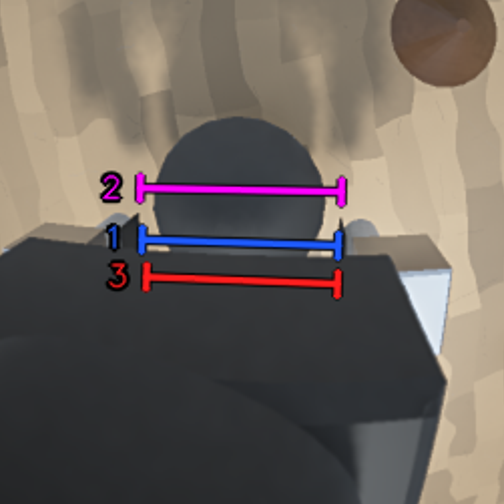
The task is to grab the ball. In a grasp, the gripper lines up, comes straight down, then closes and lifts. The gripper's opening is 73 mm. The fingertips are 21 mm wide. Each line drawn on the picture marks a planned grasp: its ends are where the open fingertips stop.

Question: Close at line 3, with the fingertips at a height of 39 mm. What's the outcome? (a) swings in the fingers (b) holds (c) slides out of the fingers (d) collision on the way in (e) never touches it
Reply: c
